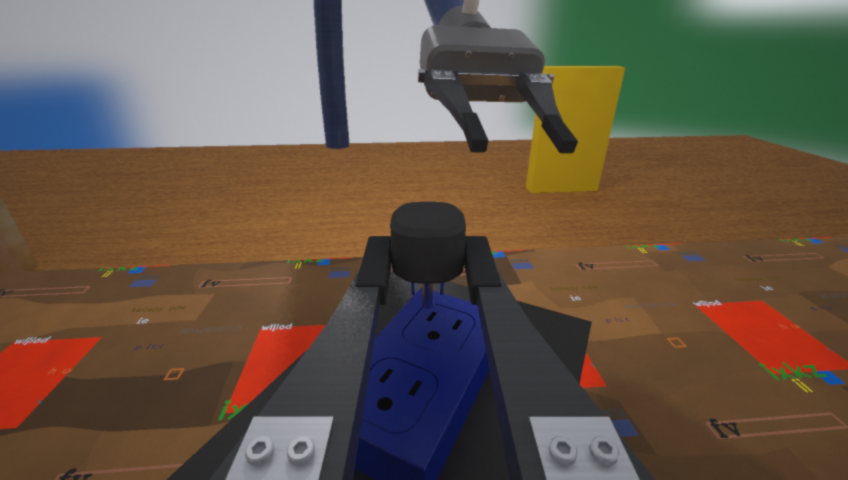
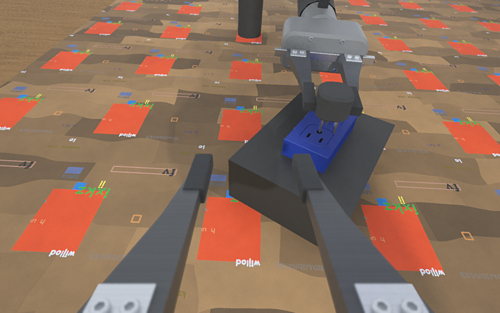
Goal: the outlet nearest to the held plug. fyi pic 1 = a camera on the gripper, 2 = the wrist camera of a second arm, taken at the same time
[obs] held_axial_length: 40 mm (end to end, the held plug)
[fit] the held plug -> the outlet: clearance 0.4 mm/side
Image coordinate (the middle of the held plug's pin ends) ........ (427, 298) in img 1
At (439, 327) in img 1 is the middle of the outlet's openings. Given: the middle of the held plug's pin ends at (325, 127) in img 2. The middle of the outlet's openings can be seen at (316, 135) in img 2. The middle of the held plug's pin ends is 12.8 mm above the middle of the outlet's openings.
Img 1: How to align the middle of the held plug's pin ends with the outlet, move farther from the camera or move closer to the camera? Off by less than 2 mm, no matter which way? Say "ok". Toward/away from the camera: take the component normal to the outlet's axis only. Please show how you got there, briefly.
Img 1: tip at (427, 298), outlet at (439, 327)
Img 2: tip at (325, 127), outlet at (316, 135)
Let g be the gap along the axis, d the offset away from img 1's camera, and s the offset to the right in img 1
s ≈ -5.5 mm
In img 1 it looks 12.3 mm out along the axis: 0.76 g + 0.65 d + 0.01 s = 12.3
In img 2 it looks 8.3 mm out along the axis: 0.8 g - 0.6 d - 0.11 s = 8.3
Solving: g = 12.7 mm, d = 4.1 mm
So: closer

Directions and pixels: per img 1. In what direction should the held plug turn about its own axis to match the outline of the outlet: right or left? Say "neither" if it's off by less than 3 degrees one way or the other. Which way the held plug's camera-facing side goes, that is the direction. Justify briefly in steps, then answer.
Across its tip, its midline runs from (411, 298) to (443, 298)
Matched to the outlet, that would run from (413, 293) to (442, 302)
So it's rolled about 27° right
So: left
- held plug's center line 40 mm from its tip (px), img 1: (428, 214)
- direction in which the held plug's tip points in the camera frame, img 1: [0.00, 0.89, 0.47]
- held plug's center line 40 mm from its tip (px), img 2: (336, 89)
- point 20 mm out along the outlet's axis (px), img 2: (321, 118)
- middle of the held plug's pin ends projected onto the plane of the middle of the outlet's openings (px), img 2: (322, 138)
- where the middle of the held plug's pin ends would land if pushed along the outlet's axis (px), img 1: (427, 320)
